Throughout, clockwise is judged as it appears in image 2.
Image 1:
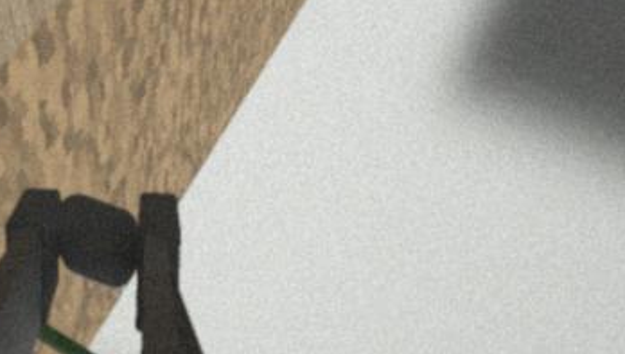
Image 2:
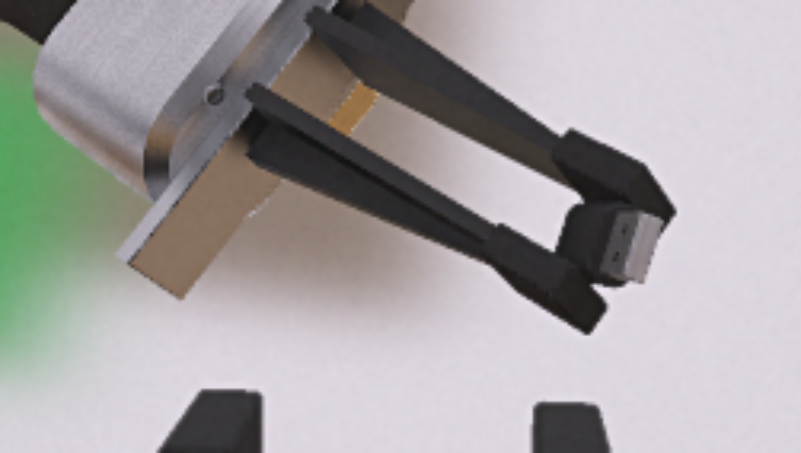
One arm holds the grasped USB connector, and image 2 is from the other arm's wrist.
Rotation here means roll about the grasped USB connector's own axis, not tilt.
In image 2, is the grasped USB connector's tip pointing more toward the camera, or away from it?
toward

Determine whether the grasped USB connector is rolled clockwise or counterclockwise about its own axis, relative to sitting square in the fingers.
counterclockwise

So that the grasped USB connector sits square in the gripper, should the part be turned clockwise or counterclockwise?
clockwise
